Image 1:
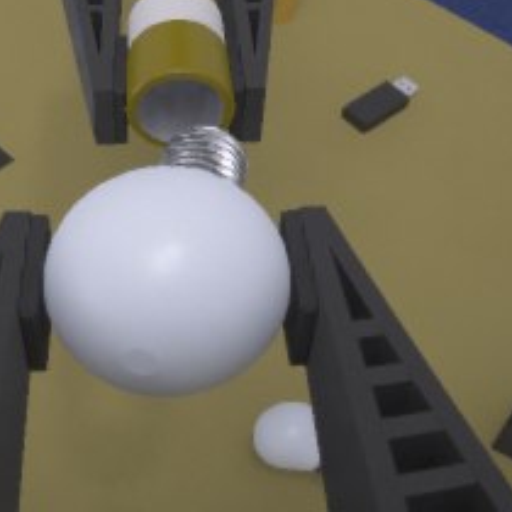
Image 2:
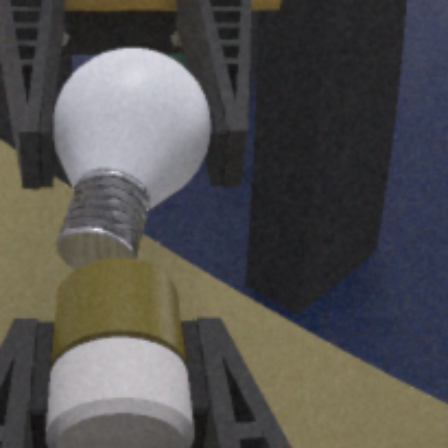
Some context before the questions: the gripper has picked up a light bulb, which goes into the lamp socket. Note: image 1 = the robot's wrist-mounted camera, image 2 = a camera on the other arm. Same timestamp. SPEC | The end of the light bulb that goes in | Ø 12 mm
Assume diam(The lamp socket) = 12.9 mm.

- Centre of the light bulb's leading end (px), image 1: (205, 160)
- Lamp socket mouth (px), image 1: (180, 112)
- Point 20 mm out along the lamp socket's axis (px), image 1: (187, 210)
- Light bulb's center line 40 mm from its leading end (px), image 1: (141, 357)
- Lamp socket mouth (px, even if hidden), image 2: (116, 300)
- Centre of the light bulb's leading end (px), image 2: (94, 255)
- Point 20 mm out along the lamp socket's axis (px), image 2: (114, 210)
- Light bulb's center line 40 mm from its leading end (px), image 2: (144, 80)
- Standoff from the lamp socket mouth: 9.8 mm
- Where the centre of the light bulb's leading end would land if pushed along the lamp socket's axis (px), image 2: (94, 303)
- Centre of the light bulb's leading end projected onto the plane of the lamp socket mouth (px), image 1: (201, 114)

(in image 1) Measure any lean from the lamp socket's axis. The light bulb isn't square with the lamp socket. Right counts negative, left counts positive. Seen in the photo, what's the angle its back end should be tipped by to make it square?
-12°

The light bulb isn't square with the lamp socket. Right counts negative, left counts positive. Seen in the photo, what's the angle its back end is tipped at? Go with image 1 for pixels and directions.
12°

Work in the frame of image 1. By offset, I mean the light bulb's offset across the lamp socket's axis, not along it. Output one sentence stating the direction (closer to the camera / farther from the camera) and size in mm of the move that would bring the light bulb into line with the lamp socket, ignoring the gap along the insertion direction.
Move it 0.8 mm closer to the camera.

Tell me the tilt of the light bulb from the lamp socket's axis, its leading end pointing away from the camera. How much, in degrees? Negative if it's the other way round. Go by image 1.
+14
